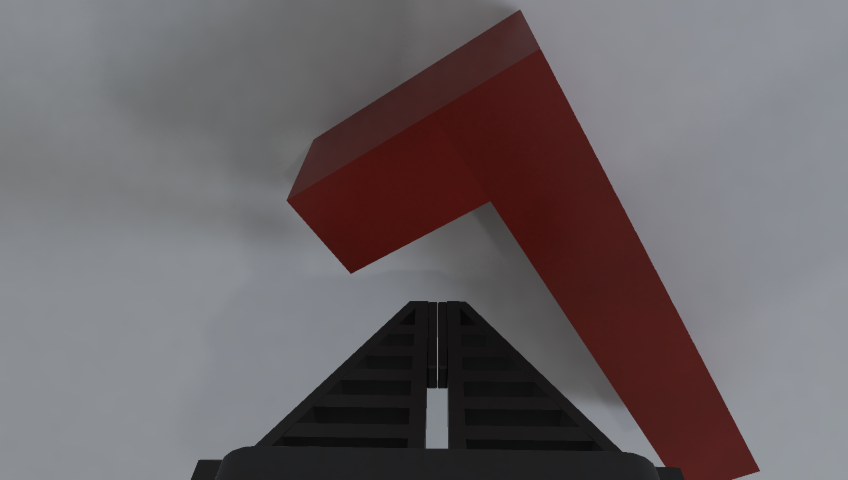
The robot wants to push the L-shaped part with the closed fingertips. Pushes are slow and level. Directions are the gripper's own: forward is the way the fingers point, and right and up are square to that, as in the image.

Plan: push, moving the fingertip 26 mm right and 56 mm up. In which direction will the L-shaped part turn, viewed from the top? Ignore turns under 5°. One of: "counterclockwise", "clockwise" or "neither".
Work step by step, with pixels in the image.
The push goes from [437, 311] to [560, 117].
In the image, it goes mostly up.
The center of mass is at [574, 267]. Projected to the push's height, it's at [580, 286].
The push's line passes left of the center of mass.
Pushing up, left of the center of mass, turns it clockwise.
Answer: clockwise

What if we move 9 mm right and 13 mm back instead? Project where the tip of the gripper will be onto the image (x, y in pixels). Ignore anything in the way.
[473, 345]

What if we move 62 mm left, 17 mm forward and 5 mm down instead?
[234, 284]
